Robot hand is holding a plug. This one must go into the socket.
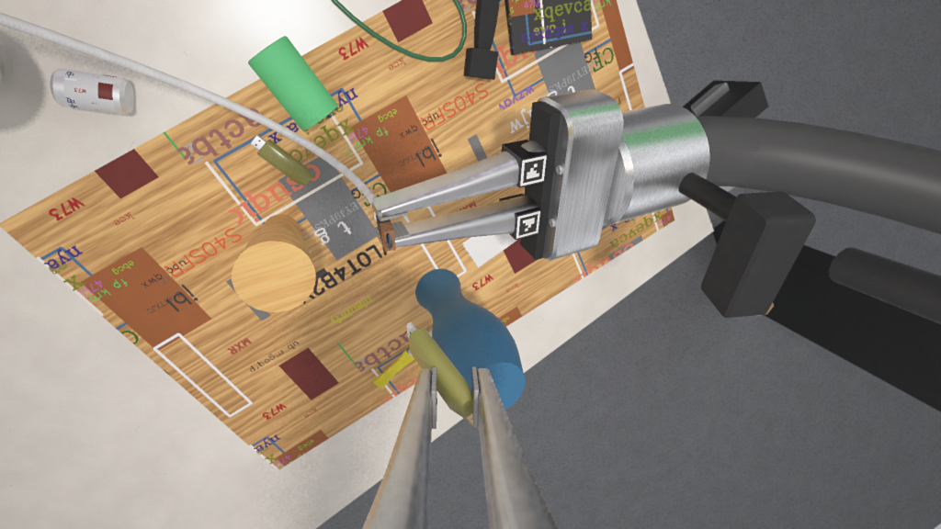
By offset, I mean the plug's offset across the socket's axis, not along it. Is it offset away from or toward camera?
Away
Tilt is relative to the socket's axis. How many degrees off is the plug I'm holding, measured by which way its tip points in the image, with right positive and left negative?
-14°
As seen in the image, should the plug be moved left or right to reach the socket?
Right
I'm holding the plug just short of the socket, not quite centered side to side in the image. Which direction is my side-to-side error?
Leftward.
